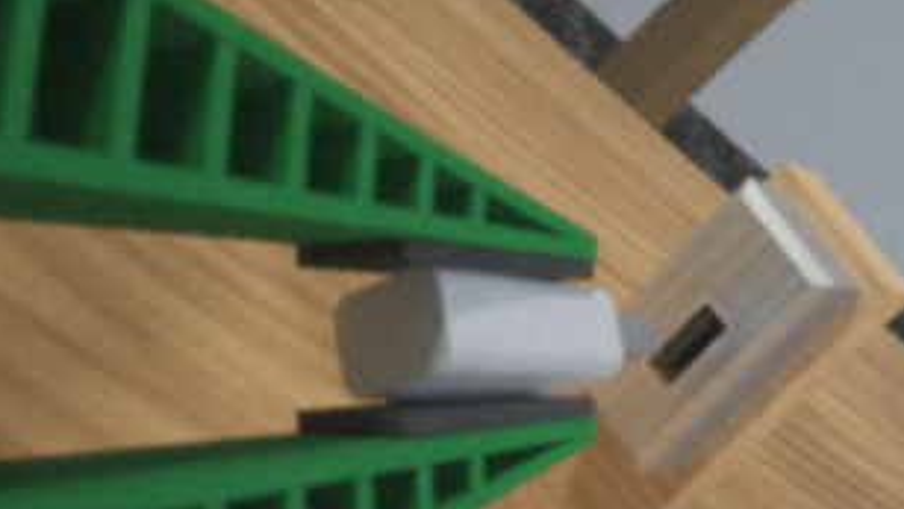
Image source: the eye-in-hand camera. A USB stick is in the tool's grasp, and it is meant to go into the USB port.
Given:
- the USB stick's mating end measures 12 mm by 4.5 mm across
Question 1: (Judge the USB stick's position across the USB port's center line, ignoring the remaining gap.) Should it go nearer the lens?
Yes
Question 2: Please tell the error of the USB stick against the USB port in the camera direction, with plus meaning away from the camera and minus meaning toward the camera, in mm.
+4 mm
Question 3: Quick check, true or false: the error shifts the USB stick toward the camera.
False
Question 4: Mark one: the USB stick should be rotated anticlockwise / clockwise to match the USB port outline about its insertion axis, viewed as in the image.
anticlockwise
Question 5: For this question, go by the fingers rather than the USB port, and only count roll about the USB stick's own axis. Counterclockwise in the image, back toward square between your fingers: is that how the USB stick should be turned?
No
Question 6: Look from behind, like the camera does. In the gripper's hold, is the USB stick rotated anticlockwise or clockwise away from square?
It's rotated anticlockwise by 15 degrees.
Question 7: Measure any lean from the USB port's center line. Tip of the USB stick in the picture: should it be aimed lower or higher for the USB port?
higher
